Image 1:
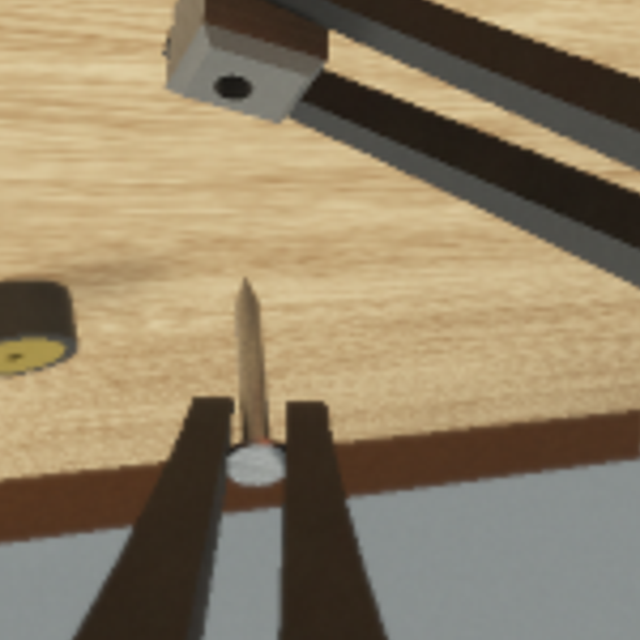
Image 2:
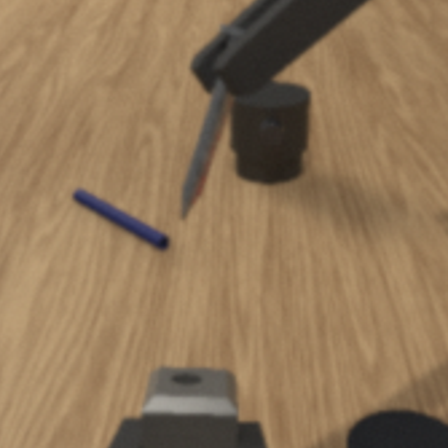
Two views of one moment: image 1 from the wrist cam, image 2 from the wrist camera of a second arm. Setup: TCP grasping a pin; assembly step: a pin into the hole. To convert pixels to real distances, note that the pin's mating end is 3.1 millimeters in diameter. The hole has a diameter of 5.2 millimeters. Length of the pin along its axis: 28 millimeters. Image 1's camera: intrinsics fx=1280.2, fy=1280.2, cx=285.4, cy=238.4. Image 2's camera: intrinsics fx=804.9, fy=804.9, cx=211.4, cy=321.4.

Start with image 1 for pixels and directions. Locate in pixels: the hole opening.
(233, 87)
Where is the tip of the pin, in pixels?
(245, 277)
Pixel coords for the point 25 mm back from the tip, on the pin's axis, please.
(256, 444)
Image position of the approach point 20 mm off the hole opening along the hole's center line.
(223, 219)
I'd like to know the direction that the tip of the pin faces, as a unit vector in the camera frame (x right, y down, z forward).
[-0.07, -0.69, 0.72]
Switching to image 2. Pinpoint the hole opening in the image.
(186, 379)
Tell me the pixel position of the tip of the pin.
(182, 220)
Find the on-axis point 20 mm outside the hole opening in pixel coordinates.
(190, 258)
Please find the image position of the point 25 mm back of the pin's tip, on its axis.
(237, 51)
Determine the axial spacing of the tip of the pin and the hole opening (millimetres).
26.5 mm
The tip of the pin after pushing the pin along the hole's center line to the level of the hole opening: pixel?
(178, 387)
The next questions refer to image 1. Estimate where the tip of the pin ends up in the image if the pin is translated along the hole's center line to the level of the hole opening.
(256, 100)
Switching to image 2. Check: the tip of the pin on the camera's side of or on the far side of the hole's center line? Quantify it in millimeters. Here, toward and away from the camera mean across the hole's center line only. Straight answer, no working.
Camera's side, 3.7 mm
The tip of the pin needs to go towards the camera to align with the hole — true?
No
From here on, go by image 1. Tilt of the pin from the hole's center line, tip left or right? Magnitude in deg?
Left, 5 degrees
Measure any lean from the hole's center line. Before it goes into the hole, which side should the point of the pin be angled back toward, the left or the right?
It should be angled back toward the right.
